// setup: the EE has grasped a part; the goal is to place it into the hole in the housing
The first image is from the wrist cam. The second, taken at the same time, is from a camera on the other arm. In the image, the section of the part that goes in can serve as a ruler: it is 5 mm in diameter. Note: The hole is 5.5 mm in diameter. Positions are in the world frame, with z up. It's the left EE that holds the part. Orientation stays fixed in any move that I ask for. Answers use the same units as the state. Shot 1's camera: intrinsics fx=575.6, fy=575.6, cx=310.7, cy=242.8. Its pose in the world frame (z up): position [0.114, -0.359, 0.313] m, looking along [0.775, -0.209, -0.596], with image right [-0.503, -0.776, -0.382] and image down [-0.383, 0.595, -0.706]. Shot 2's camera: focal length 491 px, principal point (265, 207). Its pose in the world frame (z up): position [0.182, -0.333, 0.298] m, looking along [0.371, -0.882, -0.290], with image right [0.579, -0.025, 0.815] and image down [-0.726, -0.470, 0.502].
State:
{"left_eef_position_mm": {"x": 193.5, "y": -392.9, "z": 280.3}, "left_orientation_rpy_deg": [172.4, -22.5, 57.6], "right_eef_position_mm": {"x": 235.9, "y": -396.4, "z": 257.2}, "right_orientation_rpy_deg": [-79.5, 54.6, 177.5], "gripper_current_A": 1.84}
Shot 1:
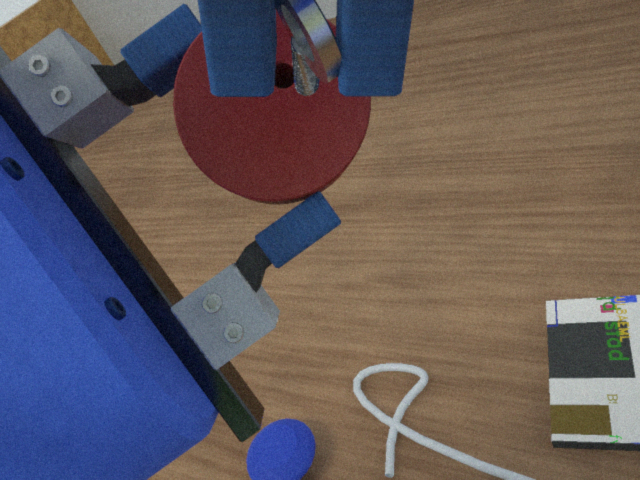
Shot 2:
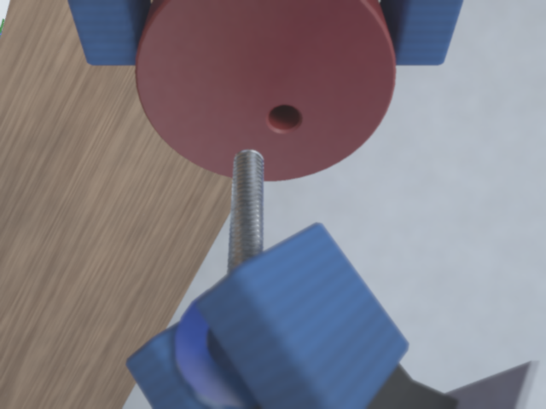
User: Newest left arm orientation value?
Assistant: [172.4, -22.5, 57.6]

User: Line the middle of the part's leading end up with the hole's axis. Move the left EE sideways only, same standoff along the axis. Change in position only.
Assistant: {"x": 3.8, "y": 1.7, "z": 4.7}
